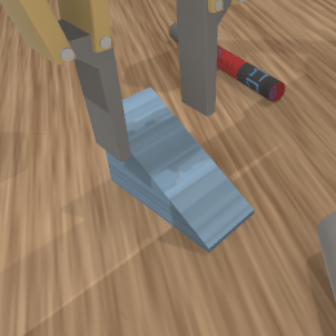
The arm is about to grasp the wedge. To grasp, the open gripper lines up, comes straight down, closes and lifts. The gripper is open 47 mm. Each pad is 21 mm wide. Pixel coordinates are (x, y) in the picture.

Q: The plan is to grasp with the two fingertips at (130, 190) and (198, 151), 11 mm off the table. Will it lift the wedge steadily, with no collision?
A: Yes
